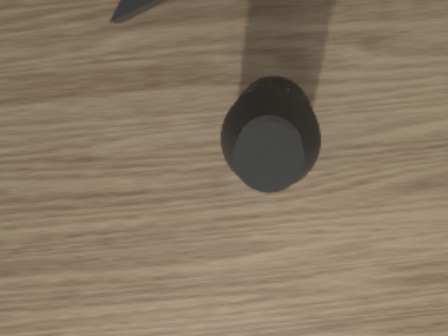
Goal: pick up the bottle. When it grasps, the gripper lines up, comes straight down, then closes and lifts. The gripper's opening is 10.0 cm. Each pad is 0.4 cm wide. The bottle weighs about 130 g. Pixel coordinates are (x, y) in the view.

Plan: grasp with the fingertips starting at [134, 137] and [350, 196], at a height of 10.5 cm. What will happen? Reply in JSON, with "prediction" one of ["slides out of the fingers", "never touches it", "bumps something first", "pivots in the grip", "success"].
{"prediction": "slides out of the fingers"}
